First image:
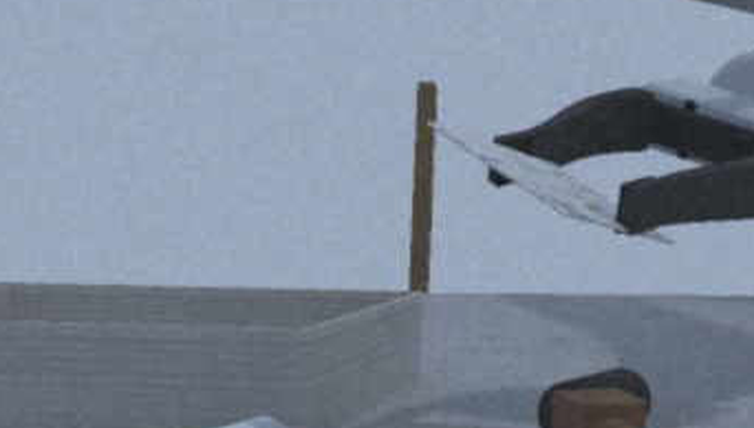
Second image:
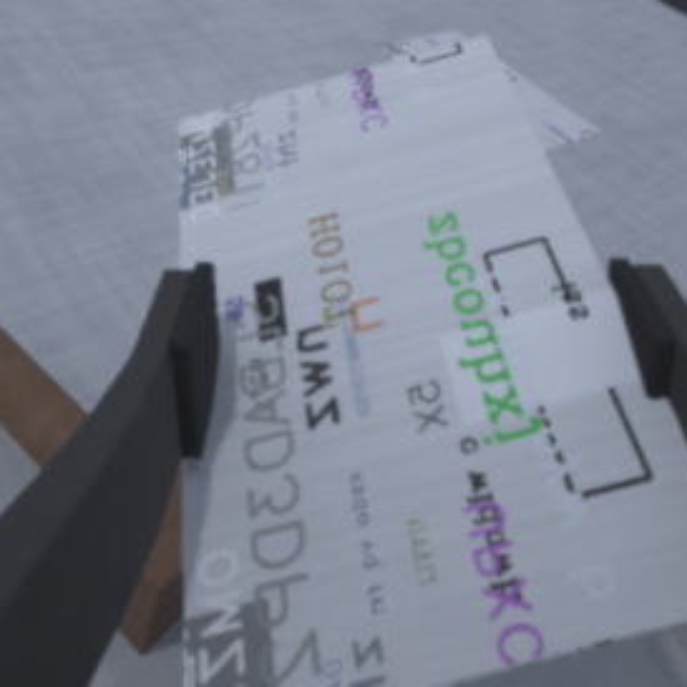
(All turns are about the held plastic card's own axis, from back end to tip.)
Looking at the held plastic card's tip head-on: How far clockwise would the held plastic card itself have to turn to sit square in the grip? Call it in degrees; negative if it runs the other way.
-12

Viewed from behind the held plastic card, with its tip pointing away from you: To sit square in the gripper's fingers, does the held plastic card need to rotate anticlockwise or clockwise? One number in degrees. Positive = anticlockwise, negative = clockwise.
-12

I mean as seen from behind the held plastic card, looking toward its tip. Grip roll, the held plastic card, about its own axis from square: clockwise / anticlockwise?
Anticlockwise
